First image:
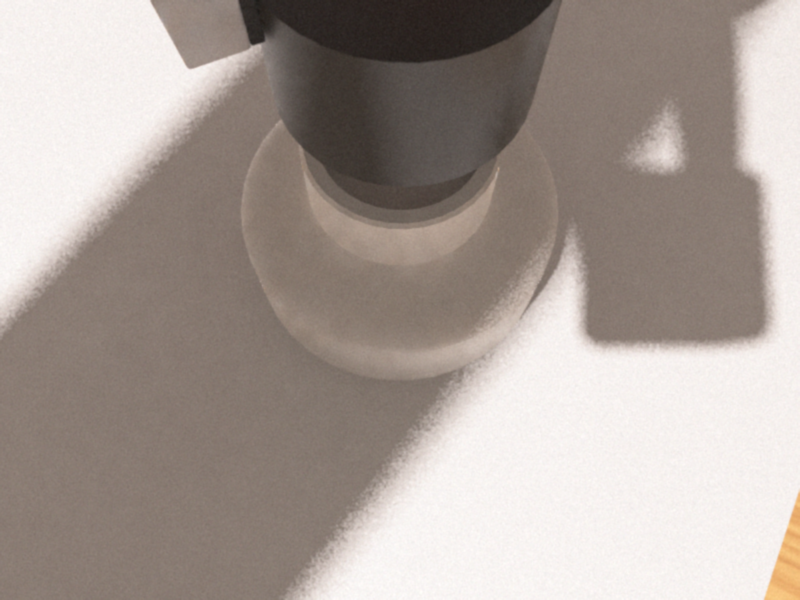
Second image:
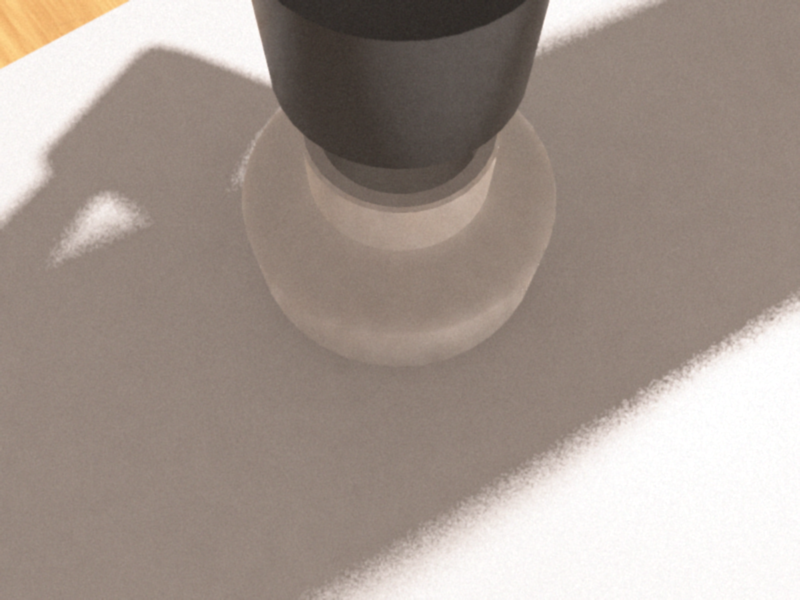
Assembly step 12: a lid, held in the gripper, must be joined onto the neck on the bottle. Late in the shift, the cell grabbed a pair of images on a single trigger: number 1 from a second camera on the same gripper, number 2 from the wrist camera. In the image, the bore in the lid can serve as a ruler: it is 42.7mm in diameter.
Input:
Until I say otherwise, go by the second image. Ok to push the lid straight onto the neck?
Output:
Yes. It's lined up and straight, so slide it straight on.
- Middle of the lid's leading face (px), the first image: (403, 72)
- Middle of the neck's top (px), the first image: (400, 135)
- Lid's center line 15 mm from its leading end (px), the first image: (404, 10)
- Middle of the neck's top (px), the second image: (400, 120)
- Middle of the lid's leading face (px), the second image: (399, 57)
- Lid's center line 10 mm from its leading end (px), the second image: (400, 16)
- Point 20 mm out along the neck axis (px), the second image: (401, 54)
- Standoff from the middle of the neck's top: 19.1 mm
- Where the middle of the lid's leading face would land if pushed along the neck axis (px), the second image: (398, 120)
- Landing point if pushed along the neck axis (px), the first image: (402, 134)
